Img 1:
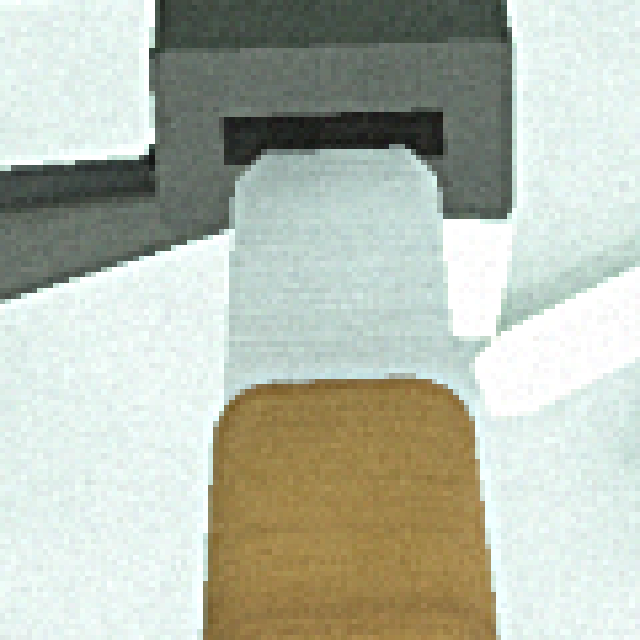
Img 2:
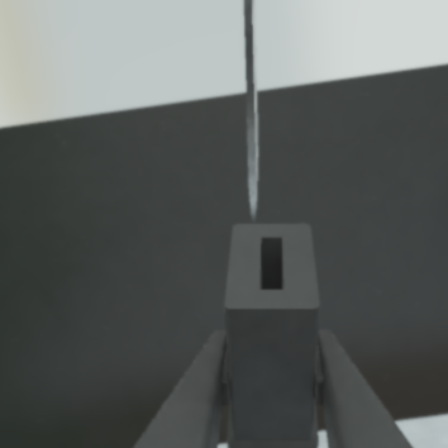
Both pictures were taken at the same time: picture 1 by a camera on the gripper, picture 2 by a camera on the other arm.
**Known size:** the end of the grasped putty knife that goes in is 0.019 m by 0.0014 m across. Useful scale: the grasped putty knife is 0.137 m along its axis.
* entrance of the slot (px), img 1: (334, 137)
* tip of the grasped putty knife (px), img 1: (334, 153)
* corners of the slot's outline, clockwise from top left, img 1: (221, 117), (446, 109), (446, 156), (224, 165)
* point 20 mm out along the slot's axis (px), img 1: (337, 218)
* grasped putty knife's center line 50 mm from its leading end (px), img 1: (342, 394)
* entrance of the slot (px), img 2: (271, 261)
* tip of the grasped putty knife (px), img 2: (254, 207)
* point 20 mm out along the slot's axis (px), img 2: (271, 173)
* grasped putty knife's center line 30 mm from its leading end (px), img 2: (250, 48)
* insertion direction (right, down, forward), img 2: [0.01, 0.79, 0.61]
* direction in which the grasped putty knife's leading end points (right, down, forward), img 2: [0.01, 0.79, 0.61]
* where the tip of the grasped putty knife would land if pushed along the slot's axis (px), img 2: (255, 261)
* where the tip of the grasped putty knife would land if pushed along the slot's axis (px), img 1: (332, 103)

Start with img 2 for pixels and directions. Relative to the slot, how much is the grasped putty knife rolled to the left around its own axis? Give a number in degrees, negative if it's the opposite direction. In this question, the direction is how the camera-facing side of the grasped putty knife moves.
0.0

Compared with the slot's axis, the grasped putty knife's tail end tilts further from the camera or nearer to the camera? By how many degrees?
nearer, 0.1 degrees

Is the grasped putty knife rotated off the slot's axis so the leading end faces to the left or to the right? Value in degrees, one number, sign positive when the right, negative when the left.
0.0
